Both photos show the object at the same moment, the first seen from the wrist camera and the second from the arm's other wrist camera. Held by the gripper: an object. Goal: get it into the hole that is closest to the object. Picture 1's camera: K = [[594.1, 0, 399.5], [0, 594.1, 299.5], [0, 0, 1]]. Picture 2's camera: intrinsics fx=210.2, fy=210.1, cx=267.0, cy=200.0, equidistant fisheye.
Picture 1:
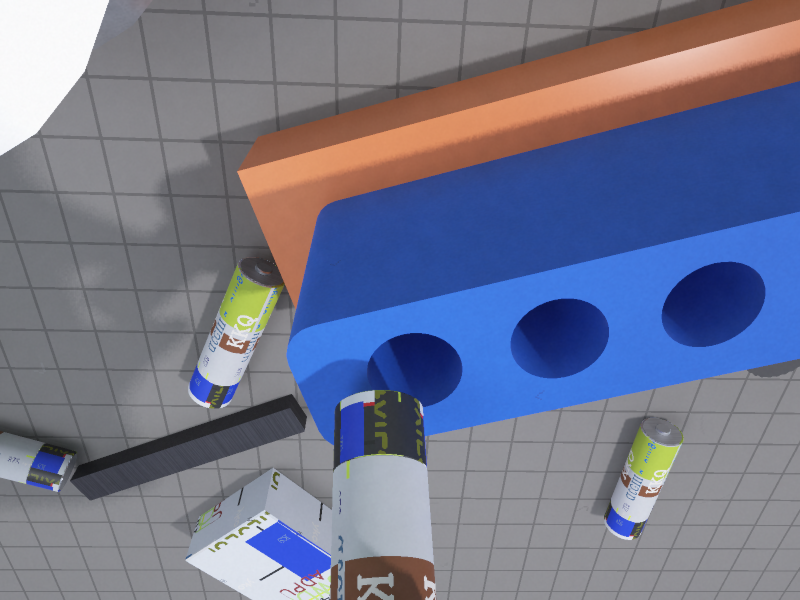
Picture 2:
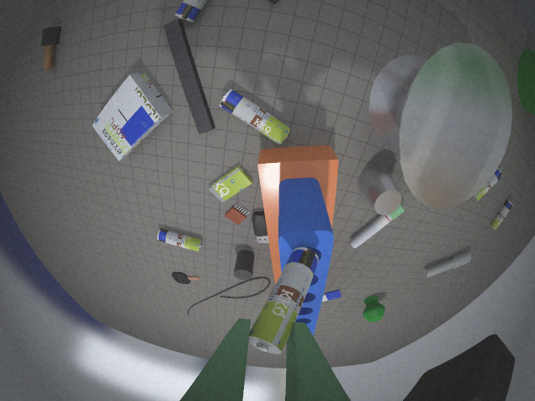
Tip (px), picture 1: (378,408)
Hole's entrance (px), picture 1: (414,372)
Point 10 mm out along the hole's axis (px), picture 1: (417,413)
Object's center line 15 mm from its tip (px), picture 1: (381,501)
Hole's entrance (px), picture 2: (307,256)
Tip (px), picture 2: (305,257)
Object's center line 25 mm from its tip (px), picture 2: (287,296)
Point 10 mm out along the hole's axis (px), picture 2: (308,271)
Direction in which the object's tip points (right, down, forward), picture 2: [0.41, -0.50, 0.76]
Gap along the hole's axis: 5.4 mm
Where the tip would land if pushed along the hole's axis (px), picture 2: (304,249)
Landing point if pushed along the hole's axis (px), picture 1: (379,387)
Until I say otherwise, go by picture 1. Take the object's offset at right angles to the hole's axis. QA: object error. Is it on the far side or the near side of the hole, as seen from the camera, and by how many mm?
Far side, 3.1 mm
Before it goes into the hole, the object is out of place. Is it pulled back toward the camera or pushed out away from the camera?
Pushed out
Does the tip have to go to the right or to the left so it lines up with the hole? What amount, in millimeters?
6.1 mm right
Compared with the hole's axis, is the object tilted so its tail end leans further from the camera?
Yes
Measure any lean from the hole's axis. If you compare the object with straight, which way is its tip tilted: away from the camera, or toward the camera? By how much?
Toward the camera, 22 degrees
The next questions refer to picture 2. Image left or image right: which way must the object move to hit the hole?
Image right
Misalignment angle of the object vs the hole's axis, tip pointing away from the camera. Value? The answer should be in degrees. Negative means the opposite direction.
+7
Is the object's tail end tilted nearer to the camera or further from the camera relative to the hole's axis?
Nearer
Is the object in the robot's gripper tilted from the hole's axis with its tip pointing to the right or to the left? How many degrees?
21 degrees right
